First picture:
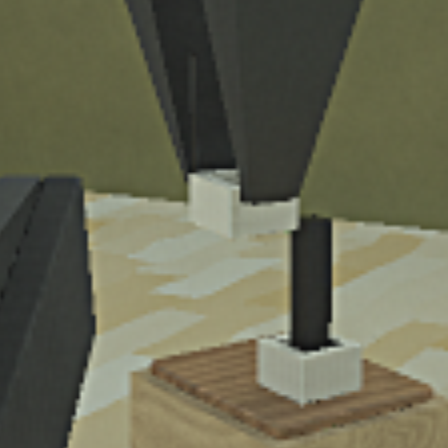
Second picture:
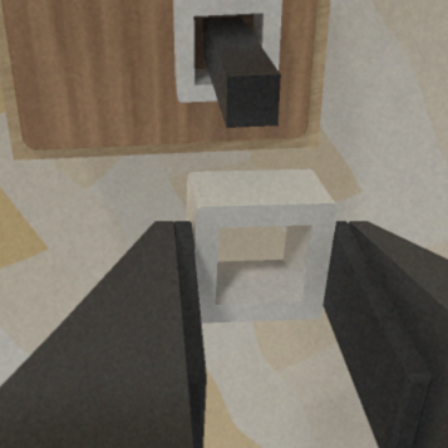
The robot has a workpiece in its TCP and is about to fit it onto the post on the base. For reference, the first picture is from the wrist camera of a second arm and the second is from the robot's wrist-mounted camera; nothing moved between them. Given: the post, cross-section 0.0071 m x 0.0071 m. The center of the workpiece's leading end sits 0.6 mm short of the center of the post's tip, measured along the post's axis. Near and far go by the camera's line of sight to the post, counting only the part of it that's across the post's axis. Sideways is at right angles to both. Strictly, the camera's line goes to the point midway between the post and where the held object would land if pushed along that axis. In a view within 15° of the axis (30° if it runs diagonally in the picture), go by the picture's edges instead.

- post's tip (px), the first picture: (310, 218)
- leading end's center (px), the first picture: (243, 225)
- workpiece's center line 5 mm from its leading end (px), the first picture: (244, 204)
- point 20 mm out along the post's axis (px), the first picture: (311, 133)
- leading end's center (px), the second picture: (246, 226)
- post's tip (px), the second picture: (253, 101)
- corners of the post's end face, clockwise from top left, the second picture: (227, 76), (281, 74), (278, 125), (226, 128)
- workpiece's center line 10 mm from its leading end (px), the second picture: (260, 261)
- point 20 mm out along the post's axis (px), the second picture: (280, 158)
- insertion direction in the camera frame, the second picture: [-0.02, -0.48, 0.87]
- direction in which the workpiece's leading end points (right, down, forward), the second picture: [-0.06, -0.49, 0.87]
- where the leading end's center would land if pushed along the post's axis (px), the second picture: (246, 224)
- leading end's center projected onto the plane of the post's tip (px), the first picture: (243, 228)
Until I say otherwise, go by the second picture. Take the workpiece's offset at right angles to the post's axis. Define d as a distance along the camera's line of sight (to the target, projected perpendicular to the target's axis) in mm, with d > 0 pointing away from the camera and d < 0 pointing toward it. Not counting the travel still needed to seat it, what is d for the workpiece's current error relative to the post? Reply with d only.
17
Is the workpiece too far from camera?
Yes
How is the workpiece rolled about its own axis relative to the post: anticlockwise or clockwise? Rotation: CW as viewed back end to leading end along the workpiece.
clockwise
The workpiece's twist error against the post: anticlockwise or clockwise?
The twist error is clockwise.
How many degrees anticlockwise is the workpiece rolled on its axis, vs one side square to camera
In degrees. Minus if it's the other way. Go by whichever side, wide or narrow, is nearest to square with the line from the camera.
-22.0
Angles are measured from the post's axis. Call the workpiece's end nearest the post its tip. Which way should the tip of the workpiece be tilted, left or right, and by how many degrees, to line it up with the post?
Right, 2.3 degrees
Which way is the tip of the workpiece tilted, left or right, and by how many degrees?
Left, 2.3 degrees
